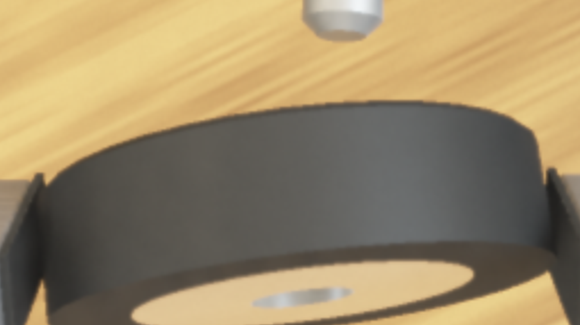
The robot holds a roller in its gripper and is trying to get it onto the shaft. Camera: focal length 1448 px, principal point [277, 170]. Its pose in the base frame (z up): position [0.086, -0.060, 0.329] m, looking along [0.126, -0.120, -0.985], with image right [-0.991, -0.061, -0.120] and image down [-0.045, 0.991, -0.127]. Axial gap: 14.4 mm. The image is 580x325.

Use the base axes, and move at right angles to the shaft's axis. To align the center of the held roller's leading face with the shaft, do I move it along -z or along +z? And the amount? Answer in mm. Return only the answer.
1 mm +z
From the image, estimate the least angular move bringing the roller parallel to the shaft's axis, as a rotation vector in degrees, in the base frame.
[-4, 0, -10]
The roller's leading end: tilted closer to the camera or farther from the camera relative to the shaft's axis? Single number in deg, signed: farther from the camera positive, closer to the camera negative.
5
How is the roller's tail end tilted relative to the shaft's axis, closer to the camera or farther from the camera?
closer
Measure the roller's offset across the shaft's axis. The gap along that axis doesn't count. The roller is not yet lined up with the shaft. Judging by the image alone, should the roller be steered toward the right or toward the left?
Toward the right
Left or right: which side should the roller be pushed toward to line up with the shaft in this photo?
right
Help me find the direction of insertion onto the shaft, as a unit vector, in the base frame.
[0.03, -1.00, -0.03]
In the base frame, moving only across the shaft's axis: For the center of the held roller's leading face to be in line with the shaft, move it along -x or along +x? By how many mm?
5 mm -x
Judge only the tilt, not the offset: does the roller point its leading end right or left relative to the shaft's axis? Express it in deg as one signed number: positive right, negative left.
-9
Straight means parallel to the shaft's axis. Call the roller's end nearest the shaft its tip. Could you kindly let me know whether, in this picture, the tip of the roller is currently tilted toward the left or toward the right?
The tip is tilted toward the left.
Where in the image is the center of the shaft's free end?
[341, 36]
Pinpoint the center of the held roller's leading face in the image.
[287, 174]
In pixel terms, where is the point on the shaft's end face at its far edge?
[341, 42]
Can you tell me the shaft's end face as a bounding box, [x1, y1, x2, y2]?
[317, 29, 366, 42]
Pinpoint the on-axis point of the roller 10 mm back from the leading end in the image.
[299, 268]
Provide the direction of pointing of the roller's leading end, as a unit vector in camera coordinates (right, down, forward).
[-0.12, -0.96, 0.24]
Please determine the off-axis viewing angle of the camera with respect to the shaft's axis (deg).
76
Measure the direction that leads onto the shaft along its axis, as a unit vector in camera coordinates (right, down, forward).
[0.04, -0.99, 0.15]
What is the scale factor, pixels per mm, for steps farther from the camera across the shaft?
2.4
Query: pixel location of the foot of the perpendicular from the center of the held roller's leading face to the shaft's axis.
[337, 173]
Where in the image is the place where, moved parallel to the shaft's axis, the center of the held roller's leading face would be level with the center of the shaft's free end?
[292, 39]
